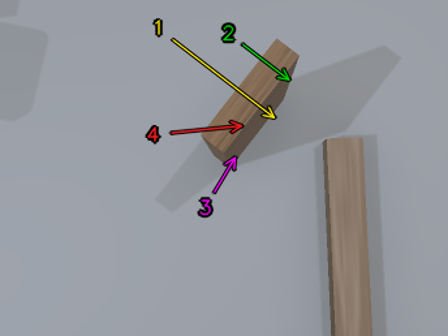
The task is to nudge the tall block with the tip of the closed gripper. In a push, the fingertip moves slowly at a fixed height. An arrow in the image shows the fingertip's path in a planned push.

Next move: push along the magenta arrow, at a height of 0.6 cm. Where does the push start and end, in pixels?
From [214, 192] to [235, 157]

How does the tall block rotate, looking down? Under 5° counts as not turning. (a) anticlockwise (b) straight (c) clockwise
b
